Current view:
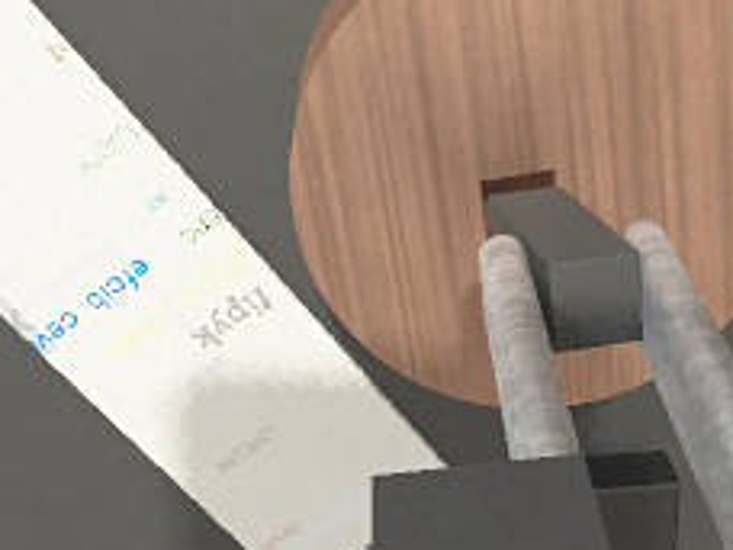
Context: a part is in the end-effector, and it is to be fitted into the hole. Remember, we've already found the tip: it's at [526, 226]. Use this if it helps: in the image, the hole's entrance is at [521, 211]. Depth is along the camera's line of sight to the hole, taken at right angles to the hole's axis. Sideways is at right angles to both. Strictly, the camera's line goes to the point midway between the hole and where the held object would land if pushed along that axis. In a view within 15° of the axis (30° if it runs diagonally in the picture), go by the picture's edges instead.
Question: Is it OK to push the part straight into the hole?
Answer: Not yet. Swing the part's rear end 6° to the left and 5° further from the camera, pivoting on its tip. Roll it 3° anticlockwise, as seen from its rear end. Then push it straight in.

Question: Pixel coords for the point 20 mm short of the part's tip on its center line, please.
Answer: [563, 266]

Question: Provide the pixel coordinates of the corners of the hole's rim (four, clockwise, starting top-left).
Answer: [480, 182], [554, 170], [561, 240], [489, 251]

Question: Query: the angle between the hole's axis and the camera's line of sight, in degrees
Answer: 21°

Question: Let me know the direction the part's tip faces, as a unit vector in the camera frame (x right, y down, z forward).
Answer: [-0.16, -0.31, 0.94]

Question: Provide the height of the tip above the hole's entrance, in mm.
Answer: 5.5 mm

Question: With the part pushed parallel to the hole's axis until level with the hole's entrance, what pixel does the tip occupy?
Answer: [520, 211]
